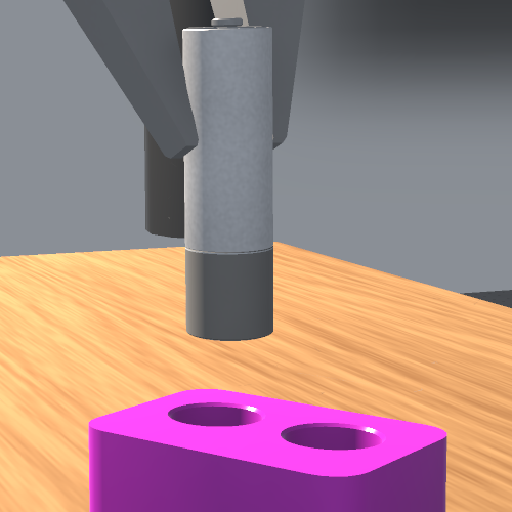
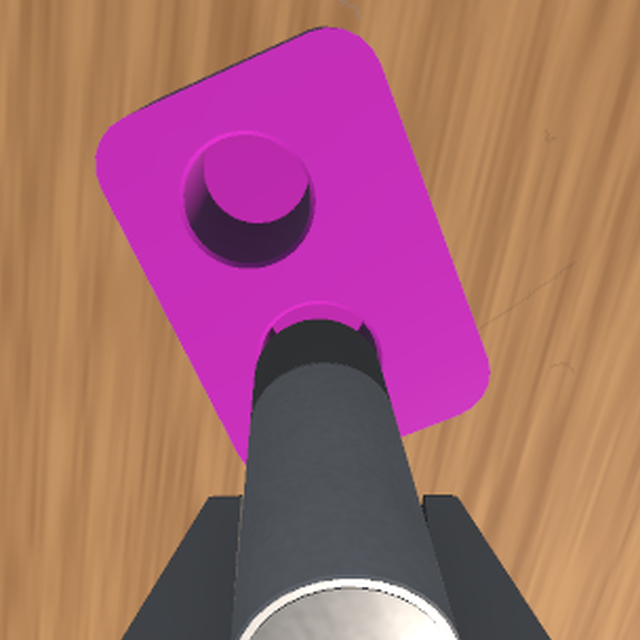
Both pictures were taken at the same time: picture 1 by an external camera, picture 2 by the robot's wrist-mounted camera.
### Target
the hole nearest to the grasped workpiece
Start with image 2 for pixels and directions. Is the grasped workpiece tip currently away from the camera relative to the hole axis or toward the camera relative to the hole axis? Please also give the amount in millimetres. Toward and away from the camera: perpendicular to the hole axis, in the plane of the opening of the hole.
3.5 mm toward
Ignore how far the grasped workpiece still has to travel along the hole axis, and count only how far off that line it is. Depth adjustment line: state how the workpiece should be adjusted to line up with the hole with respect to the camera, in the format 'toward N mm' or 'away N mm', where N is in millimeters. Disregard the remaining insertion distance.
away 3.5 mm
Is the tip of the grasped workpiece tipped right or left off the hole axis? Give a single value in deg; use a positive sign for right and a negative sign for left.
-1
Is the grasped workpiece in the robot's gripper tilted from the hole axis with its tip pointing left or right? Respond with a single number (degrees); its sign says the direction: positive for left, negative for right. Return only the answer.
1
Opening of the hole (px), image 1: (216, 414)
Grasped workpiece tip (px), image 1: (229, 332)
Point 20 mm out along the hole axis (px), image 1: (216, 296)
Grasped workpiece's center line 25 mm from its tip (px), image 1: (228, 181)
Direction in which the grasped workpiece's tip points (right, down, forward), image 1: [0.03, 0.99, 0.13]
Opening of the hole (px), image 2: (319, 361)
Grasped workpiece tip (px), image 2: (318, 378)
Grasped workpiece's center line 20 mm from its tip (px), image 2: (325, 457)
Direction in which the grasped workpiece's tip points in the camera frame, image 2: [-0.04, -0.40, 0.92]
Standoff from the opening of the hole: 14.5 mm
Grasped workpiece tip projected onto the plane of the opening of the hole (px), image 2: (316, 336)
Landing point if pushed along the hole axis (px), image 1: (229, 418)
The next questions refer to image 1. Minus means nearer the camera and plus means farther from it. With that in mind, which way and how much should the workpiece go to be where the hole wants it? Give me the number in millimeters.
+2.7 mm
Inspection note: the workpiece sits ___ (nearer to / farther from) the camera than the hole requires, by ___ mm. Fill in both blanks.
Nearer to, 2.7 mm
